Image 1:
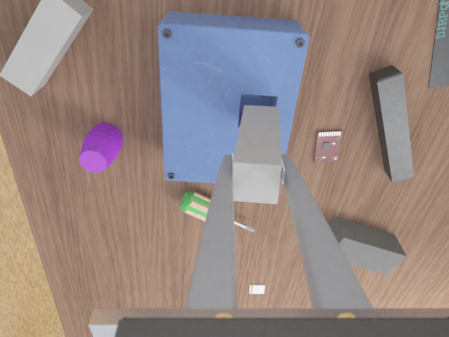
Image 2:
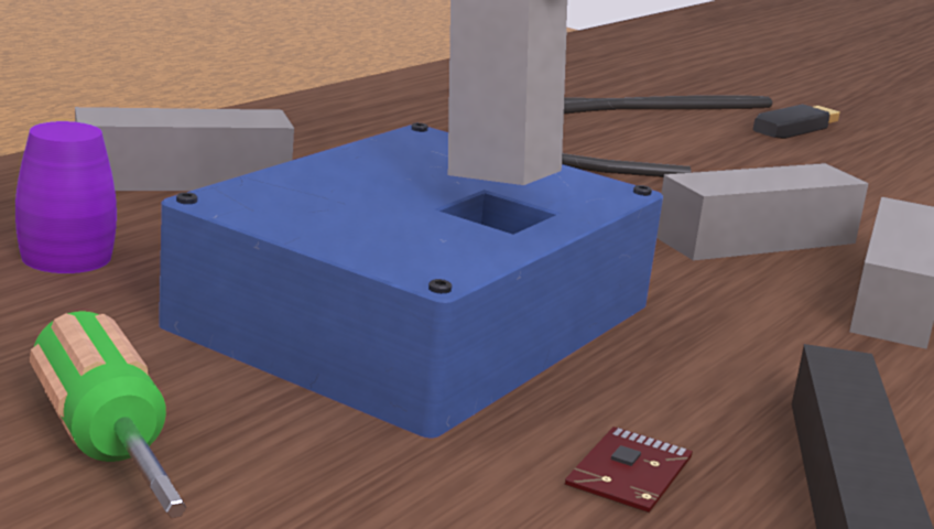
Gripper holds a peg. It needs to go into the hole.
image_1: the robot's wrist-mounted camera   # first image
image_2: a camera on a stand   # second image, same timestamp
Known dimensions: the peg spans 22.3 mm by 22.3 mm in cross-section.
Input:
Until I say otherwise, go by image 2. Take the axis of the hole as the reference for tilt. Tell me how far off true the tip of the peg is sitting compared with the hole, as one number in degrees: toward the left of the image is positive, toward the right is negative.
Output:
-5°

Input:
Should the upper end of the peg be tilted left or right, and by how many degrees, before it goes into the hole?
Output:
Right, 5 degrees

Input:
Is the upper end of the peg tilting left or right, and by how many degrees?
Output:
Left, 5 degrees

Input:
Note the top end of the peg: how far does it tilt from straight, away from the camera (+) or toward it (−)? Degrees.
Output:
6°

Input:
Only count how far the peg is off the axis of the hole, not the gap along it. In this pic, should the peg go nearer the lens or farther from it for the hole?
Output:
Farther

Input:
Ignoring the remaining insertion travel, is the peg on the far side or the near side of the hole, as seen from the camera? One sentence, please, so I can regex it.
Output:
It is on the near side.

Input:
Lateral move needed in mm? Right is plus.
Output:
-0.7 mm

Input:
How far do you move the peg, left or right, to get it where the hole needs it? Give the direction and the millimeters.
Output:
0.7 mm left

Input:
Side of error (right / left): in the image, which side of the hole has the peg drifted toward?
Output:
Right
